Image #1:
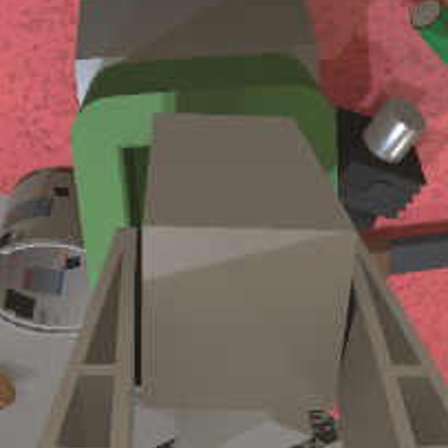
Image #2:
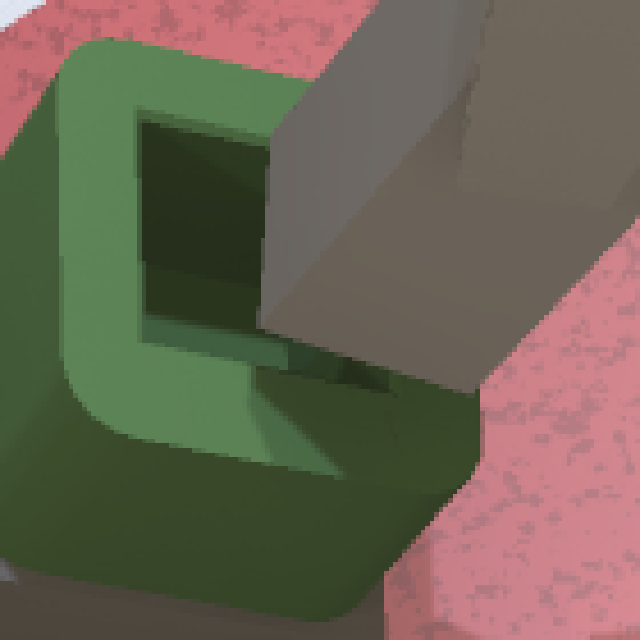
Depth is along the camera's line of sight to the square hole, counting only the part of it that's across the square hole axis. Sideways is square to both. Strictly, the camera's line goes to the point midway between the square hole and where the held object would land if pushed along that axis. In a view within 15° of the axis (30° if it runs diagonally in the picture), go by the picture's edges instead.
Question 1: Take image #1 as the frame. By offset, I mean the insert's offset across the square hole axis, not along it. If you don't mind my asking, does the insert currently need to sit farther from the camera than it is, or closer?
farther

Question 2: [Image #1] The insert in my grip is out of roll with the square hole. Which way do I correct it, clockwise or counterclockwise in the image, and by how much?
Counterclockwise, by 5°.

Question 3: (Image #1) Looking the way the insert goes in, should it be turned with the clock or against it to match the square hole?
Against it

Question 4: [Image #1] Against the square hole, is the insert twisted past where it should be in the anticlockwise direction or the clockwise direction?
clockwise

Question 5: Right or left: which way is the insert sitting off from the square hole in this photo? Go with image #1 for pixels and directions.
right

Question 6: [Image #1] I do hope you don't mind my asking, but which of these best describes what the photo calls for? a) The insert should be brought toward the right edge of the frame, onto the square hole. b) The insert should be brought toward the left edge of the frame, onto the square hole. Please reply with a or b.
b

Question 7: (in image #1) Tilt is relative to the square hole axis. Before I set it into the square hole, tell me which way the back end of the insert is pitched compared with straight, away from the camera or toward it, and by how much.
Toward the camera by 2°
